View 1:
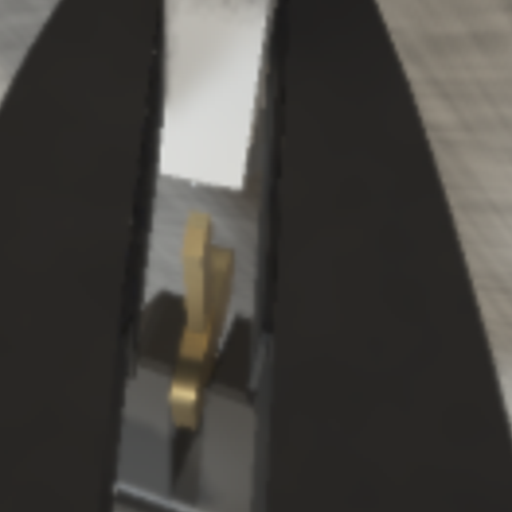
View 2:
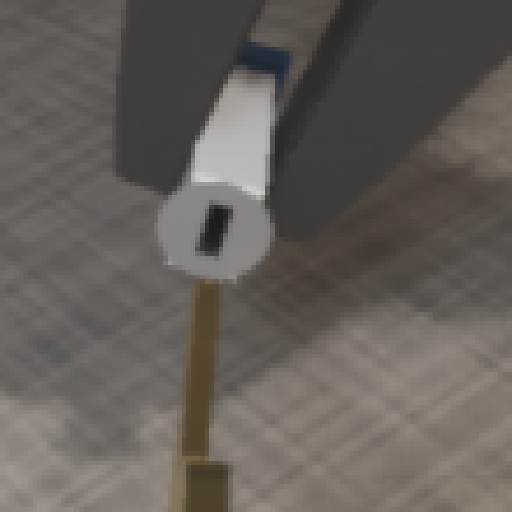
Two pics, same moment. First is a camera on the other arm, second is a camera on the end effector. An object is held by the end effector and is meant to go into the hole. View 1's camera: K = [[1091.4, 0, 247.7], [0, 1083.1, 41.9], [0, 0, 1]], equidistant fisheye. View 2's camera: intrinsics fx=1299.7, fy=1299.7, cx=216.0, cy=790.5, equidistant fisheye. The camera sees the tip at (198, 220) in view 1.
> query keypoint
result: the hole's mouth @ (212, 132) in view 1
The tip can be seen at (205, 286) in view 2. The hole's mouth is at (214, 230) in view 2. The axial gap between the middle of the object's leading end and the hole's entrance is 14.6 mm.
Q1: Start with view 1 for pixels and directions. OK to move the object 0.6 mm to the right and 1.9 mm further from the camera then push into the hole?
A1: No. Tilt the object's back end 3 deg to the left and 6 deg nearer to the camera, pivoting on its tip. Roll it 2 deg clockwise, as seen from its back end. Then make that move, and guide it straight in.
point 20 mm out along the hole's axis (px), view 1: (203, 229)
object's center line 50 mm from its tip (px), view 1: (204, 351)
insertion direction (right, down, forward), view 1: [0.08, -0.62, -0.78]
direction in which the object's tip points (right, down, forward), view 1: [0.02, -0.55, -0.84]
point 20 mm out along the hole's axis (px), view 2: (200, 333)
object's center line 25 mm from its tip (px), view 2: (188, 471)
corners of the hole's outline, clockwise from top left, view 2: (210, 202), (234, 208), (218, 258), (195, 252)
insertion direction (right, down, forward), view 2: [0.06, -0.81, 0.58]
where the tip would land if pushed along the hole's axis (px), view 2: (215, 214)
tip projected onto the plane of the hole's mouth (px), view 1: (204, 148)
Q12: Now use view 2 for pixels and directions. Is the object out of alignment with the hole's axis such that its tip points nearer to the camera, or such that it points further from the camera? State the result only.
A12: nearer
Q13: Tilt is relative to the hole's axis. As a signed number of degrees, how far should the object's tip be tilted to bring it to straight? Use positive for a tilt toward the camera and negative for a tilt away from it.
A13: -6°
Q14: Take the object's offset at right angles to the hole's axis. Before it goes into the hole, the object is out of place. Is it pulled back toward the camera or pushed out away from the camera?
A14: Pulled back
